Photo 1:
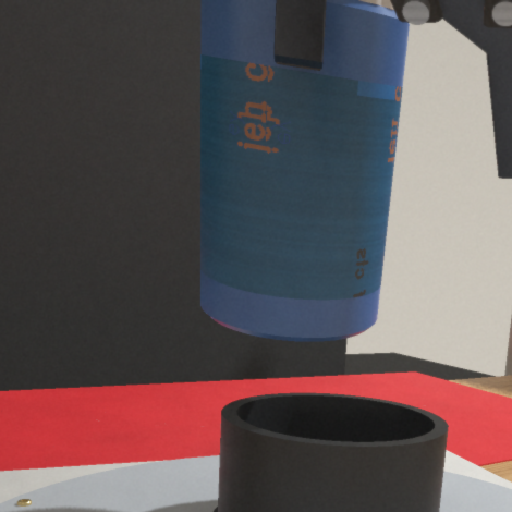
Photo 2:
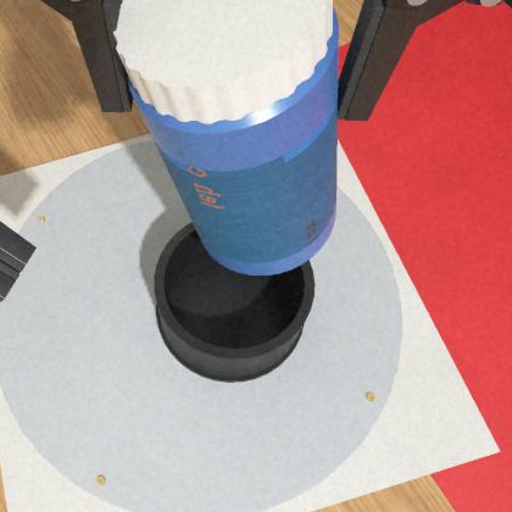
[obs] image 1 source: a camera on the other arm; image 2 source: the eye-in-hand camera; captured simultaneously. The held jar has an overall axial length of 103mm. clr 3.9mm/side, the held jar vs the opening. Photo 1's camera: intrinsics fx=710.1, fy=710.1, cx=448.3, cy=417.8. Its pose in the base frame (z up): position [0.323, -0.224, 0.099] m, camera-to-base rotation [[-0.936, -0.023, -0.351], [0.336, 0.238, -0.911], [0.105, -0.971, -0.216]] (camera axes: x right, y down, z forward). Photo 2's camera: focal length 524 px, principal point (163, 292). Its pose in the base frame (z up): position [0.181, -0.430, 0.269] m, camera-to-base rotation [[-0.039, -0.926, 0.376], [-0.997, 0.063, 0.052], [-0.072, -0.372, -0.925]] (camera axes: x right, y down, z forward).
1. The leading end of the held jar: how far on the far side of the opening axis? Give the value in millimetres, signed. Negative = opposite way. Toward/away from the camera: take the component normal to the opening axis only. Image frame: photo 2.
18
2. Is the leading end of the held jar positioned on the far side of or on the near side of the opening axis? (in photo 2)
far side
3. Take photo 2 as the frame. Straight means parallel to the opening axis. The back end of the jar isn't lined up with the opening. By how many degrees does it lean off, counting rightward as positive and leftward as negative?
-12°
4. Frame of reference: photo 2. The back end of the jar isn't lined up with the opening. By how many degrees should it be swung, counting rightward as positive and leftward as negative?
+12°
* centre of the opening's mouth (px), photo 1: (338, 415)
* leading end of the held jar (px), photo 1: (290, 313)
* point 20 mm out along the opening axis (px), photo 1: (342, 355)
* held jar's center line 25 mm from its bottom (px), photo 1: (295, 237)
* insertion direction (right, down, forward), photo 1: [-0.10, 0.97, 0.22]
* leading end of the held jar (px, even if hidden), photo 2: (264, 215)
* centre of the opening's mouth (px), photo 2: (233, 281)
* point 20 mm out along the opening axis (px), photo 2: (235, 262)
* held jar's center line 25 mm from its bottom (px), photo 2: (257, 181)
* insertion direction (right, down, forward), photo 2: [0.07, 0.37, 0.93]
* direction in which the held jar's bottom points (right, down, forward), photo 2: [0.28, 0.38, 0.88]
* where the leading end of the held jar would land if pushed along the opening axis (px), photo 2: (257, 249)
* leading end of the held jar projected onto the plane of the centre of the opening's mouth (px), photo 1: (285, 406)
